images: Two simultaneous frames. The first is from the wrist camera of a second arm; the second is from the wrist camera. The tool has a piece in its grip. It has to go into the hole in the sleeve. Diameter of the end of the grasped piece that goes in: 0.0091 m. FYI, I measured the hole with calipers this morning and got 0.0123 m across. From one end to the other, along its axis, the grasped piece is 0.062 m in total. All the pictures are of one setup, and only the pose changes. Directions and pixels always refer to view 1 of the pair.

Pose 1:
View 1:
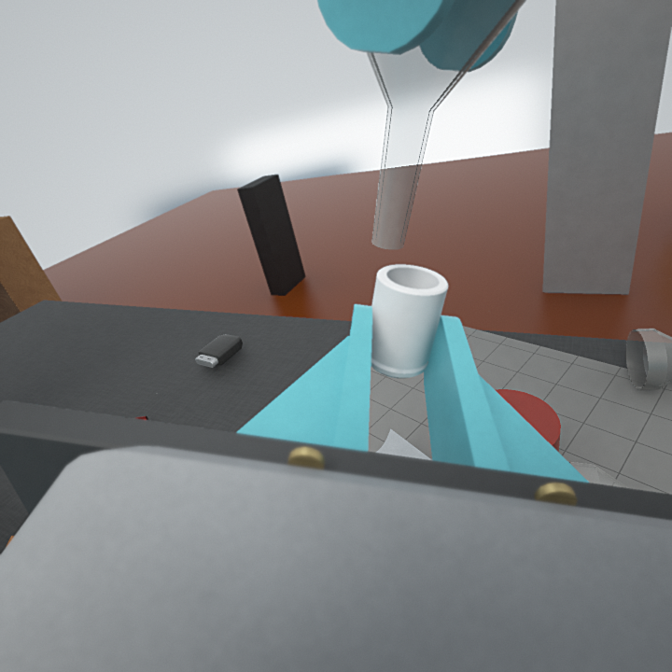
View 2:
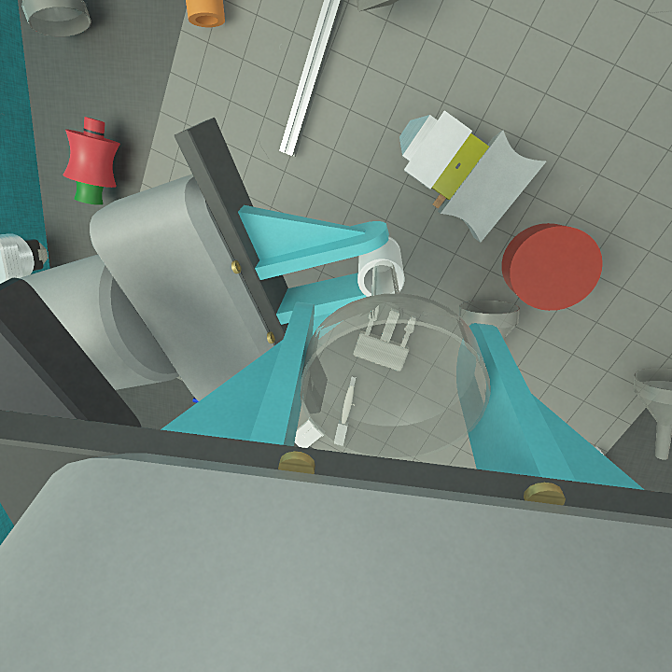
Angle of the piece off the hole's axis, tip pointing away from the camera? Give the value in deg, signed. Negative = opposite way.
0
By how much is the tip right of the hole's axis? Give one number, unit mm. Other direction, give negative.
-7
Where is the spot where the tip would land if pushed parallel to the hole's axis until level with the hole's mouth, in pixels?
[383, 269]
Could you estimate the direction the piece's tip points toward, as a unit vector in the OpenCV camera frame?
[-0.09, 0.85, 0.52]
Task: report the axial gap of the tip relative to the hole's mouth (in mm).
6 mm

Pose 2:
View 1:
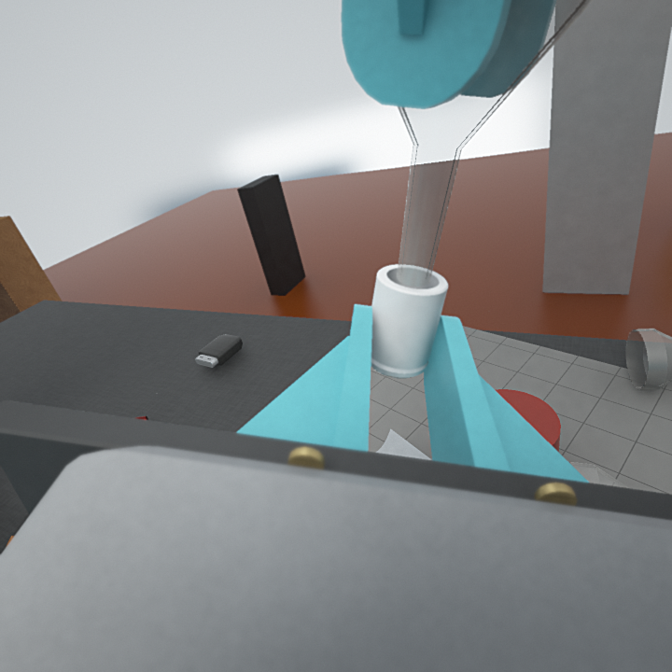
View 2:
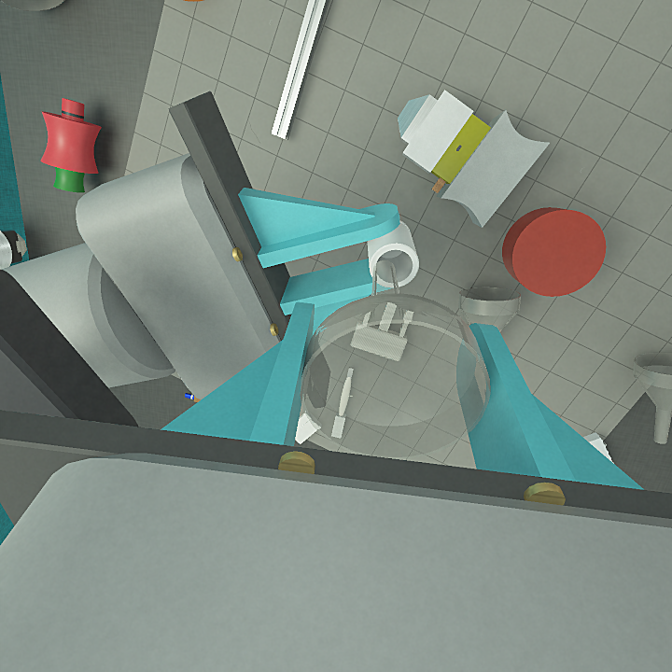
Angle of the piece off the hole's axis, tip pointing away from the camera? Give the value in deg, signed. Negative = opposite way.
2
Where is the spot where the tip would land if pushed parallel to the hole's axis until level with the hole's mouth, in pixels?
[412, 283]
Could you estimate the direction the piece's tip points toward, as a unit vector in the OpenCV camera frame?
[-0.05, 0.84, 0.54]
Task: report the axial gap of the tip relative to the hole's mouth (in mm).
1 mm

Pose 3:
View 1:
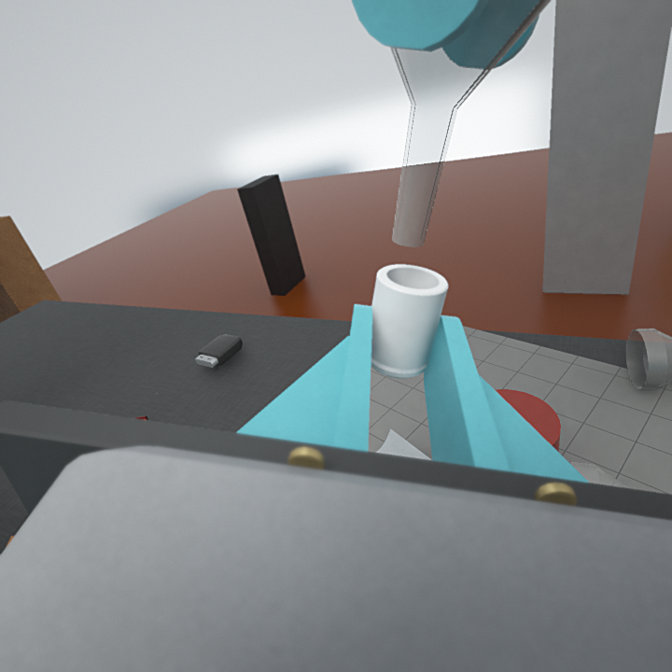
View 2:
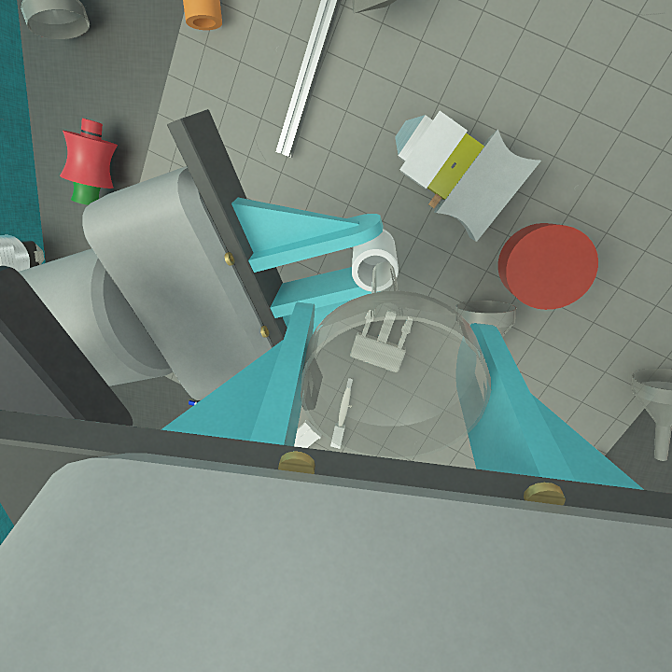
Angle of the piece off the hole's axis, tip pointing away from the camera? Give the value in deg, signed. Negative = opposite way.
0
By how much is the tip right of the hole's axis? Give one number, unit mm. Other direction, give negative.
-3
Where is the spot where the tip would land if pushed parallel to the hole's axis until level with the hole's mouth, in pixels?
[402, 270]
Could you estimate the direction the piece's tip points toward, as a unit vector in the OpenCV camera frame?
[-0.09, 0.85, 0.52]
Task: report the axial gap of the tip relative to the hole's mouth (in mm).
7 mm

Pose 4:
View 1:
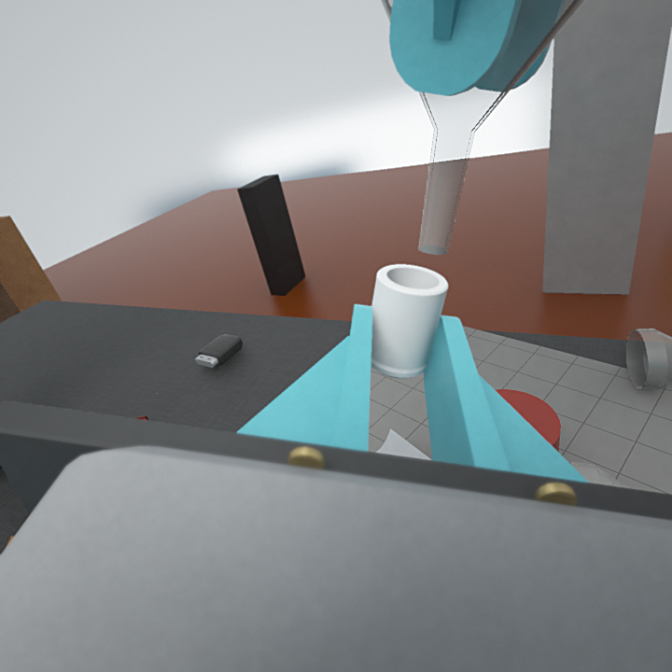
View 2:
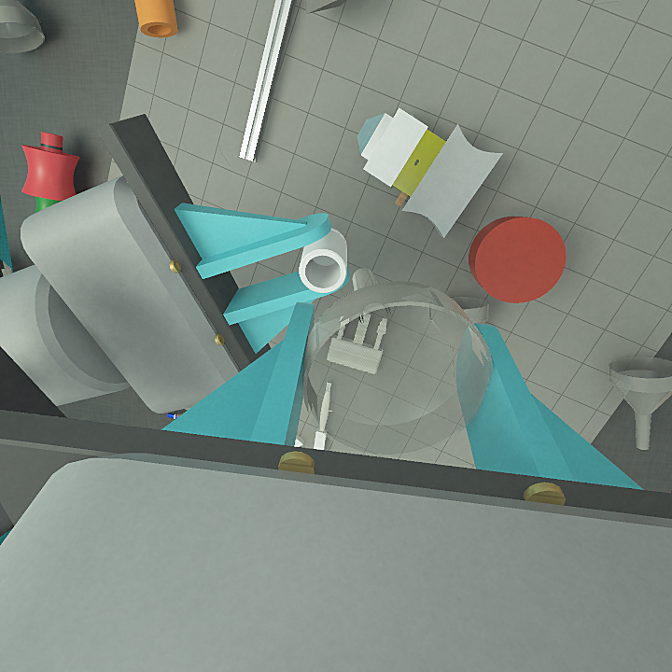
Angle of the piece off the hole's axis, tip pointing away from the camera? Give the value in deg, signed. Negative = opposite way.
-6
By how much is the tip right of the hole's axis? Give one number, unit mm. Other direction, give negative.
3
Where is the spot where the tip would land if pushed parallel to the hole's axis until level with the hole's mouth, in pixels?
[430, 260]
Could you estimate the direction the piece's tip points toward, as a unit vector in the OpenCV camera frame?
[-0.07, 0.90, 0.43]
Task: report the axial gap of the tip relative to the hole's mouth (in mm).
3 mm

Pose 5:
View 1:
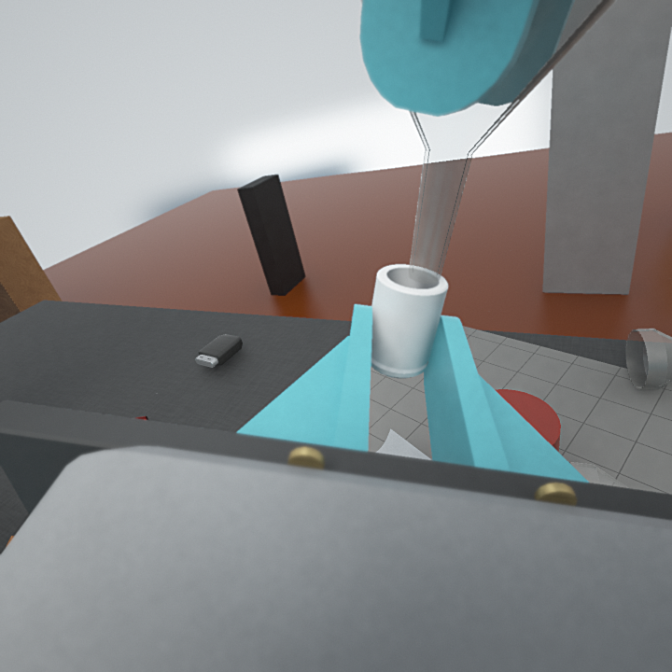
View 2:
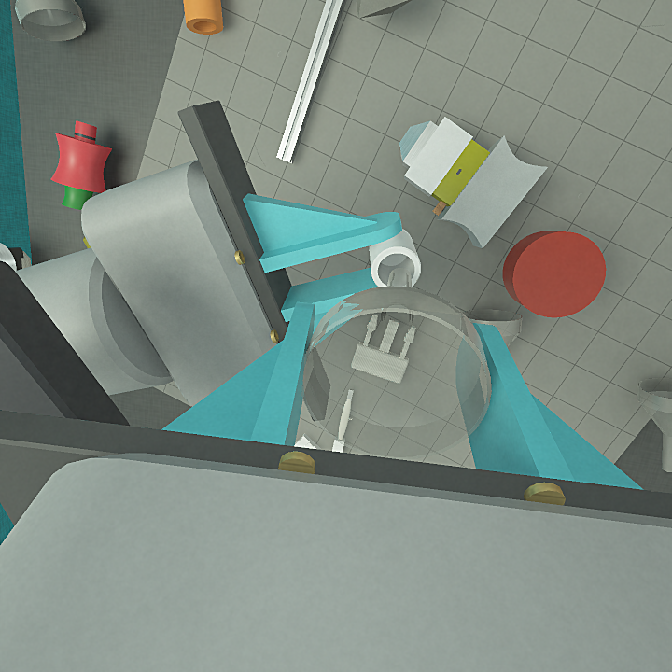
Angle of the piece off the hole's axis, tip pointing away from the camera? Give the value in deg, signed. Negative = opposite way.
7
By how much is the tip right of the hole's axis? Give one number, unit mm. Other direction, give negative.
2
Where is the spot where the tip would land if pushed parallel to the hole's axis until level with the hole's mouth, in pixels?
[423, 278]
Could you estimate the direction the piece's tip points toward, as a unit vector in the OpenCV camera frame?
[-0.03, 0.79, 0.61]
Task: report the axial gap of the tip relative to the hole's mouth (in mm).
1 mm

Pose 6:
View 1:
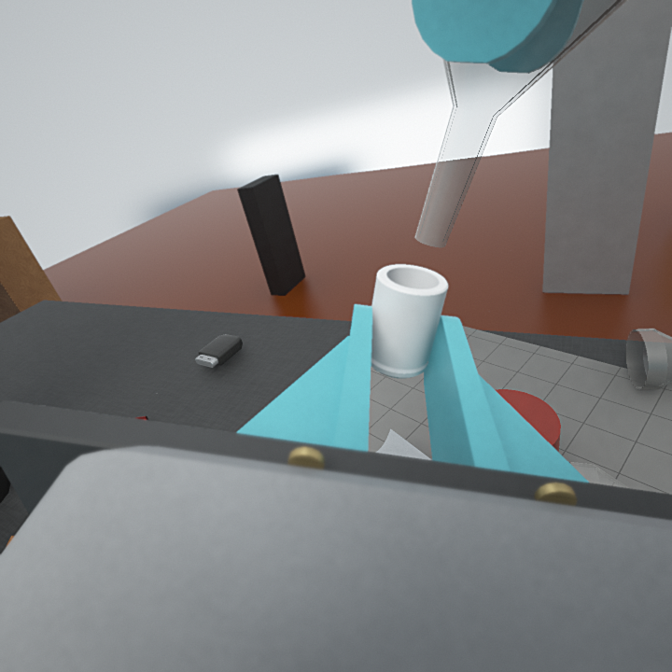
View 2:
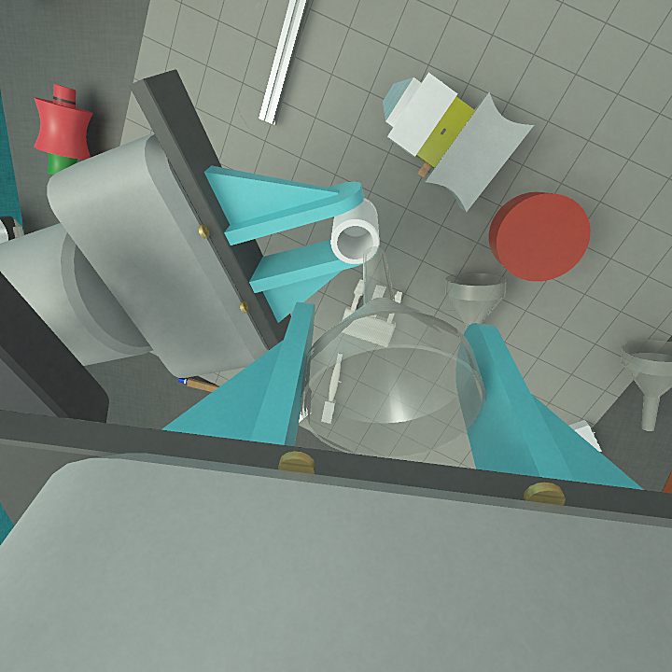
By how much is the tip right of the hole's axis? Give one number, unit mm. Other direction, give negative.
2
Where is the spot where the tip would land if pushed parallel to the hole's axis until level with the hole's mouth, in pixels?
[423, 270]
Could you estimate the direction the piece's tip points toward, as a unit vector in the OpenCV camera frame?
[-0.20, 0.84, 0.51]
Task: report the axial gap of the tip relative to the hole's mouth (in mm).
7 mm
